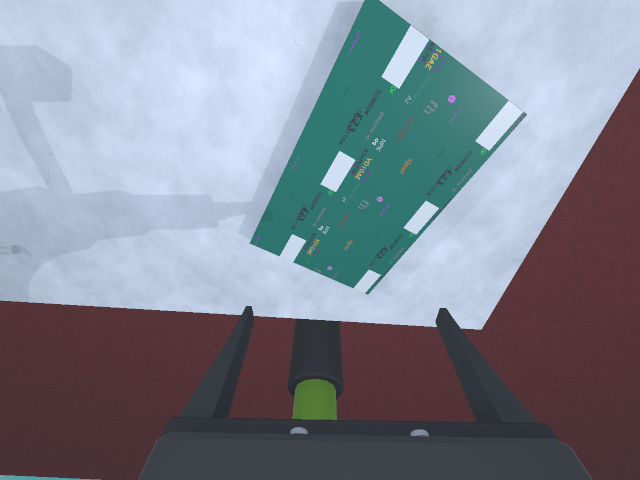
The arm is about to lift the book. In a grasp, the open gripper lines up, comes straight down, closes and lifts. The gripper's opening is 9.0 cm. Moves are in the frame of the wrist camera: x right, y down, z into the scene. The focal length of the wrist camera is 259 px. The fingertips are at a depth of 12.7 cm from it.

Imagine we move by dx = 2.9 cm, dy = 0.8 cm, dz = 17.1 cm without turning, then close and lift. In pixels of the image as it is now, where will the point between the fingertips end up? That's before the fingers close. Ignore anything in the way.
(355, 278)

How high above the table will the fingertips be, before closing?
1.2 cm

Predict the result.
It slips out as the fingers close.
